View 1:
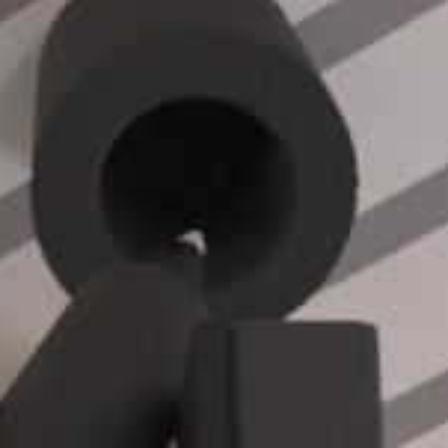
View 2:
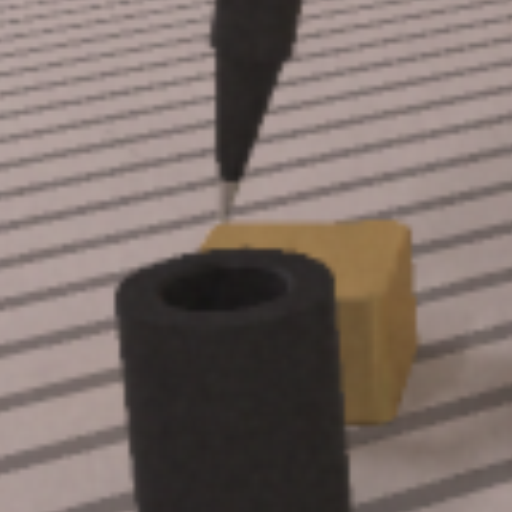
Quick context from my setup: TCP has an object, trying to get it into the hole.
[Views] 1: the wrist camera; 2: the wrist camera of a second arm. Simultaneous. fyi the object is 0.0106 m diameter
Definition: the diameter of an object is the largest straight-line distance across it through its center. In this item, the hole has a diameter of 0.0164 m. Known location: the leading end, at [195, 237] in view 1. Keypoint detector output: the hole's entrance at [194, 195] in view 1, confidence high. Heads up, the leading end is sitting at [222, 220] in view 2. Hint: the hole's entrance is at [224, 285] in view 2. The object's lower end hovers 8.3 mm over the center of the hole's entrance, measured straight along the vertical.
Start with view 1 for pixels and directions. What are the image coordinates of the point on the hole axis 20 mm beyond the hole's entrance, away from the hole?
[211, 274]
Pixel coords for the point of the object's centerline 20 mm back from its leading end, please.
[146, 322]
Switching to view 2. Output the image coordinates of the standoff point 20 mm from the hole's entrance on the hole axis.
[210, 133]
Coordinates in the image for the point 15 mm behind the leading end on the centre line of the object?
[241, 107]
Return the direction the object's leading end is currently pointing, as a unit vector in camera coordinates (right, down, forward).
[-0.15, 0.96, 0.23]
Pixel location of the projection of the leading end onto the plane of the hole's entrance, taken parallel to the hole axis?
[227, 282]
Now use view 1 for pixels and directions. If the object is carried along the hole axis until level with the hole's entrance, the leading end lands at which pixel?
[189, 206]
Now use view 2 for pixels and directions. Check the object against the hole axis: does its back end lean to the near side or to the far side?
Near side
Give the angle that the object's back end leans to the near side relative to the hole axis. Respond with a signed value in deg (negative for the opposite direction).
2
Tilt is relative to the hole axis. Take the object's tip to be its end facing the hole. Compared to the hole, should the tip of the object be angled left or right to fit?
Right.
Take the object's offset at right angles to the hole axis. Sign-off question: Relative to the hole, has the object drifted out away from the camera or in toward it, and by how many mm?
Out away from the camera, 1 mm
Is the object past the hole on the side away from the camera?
Yes
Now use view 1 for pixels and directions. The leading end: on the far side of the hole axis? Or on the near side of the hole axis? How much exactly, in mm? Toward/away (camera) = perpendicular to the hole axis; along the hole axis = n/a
Far side, 1 mm
